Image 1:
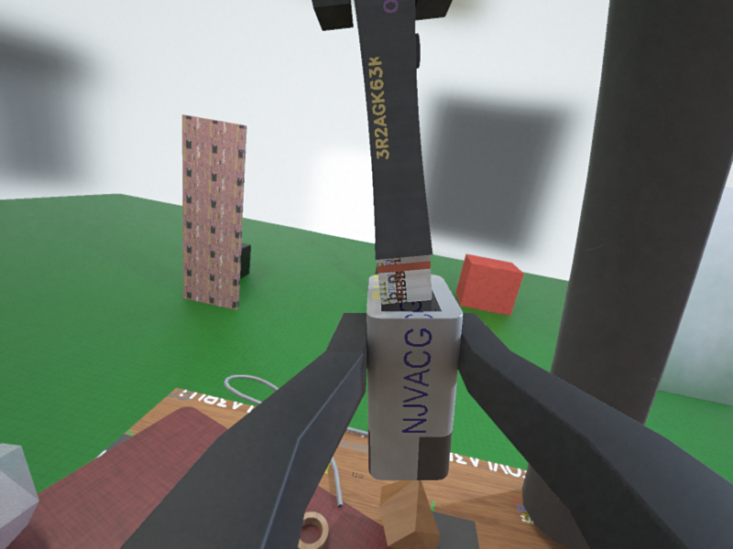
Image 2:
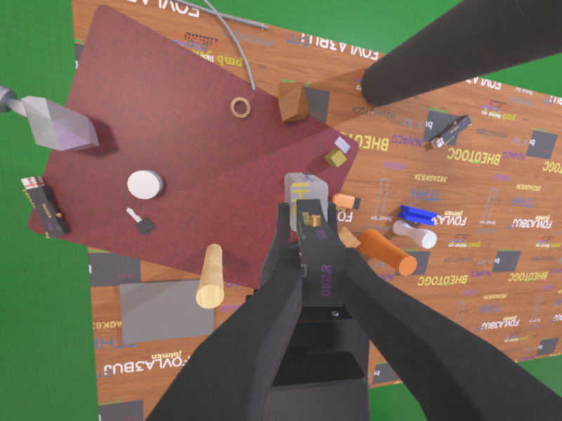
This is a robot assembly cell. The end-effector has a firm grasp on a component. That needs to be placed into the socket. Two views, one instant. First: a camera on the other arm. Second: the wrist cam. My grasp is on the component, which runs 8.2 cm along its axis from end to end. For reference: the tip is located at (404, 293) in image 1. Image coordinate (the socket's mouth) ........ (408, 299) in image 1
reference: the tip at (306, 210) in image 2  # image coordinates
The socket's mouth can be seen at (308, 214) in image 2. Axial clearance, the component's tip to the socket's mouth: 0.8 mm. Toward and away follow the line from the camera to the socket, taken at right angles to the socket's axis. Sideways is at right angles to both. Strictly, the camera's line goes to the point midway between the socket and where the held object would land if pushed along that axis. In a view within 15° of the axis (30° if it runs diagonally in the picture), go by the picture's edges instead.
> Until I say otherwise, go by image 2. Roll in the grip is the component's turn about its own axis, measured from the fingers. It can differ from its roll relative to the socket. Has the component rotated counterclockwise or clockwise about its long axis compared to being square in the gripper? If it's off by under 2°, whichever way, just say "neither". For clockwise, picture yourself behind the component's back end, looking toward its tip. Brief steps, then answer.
Across its tip, its midline runs from (296, 211) to (316, 210)
Square in the fingers, that would run from (296, 211) to (316, 210)
So it's rolled about 0°
So: neither
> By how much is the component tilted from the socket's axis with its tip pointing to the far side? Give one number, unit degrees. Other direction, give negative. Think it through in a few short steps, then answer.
Tip at (306, 210)
50 mm back along its center line: (313, 239)
If it were straight, that would be at (324, 240)
The difference has a component of 5.8 px to the near side
At about 2.07 px/mm, that's 5.8 / 2.07 = 2.8 mm
Its back end leans asin(2.8 / 50) = 3° that way, so its tip points to the far side
So: +3
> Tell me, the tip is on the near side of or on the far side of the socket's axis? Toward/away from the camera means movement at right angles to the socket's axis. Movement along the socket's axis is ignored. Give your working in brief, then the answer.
Image 2: tip at (306, 210), socket at (308, 214)
Image 1: tip at (404, 293), socket at (408, 299)
Let g be the gap along the axis, d the offset away from image 2's camera, and s the offset to the right in image 2
s ≈ 0.5 mm
In image 2 it looks -2.5 mm out along the axis: 0.32 g + 0.95 d = -2.5
In image 1 it looks 1.8 mm out along the axis: 0.92 g - 0.32 d + 0.23 s = 1.8
Solving: g = 0.8 mm, d = -2.9 mm
So: Near side
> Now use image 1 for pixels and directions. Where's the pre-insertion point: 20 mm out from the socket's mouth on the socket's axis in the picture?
(411, 227)
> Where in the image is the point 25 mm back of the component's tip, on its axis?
(397, 203)
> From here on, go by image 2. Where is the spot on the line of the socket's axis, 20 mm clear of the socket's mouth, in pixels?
(313, 224)
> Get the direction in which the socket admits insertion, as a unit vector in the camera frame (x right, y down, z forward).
[-0.09, -0.24, 0.97]
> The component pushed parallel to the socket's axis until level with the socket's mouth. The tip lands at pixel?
(306, 210)
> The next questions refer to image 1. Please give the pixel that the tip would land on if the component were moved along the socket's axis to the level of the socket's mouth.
(404, 295)
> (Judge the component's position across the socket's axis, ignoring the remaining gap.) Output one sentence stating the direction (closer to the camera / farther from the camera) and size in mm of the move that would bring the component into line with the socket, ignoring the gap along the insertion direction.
Move it 2.6 mm closer to the camera.
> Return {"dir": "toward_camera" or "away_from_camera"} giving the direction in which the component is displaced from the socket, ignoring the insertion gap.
{"dir": "away_from_camera"}
